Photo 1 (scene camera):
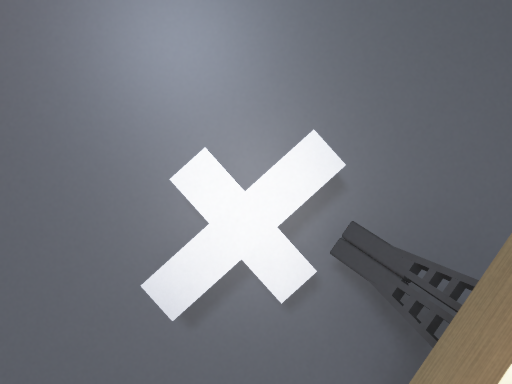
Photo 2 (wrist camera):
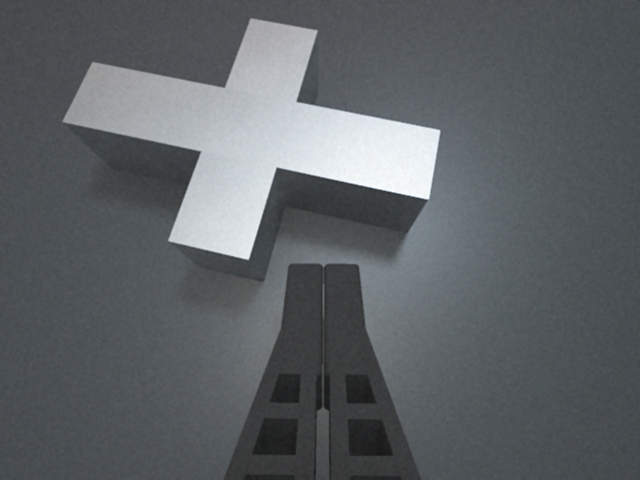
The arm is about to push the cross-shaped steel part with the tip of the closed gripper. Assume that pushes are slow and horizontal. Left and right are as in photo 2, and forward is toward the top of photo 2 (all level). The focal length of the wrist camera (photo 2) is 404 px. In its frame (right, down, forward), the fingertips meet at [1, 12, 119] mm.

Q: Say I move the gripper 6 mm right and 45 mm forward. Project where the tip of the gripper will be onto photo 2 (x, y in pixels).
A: [340, 146]

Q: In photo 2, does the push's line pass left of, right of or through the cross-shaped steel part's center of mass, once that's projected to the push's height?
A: Right of it

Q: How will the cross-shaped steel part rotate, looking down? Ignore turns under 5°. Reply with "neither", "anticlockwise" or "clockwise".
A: anticlockwise

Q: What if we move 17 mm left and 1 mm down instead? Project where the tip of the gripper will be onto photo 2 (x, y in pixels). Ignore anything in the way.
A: [266, 282]
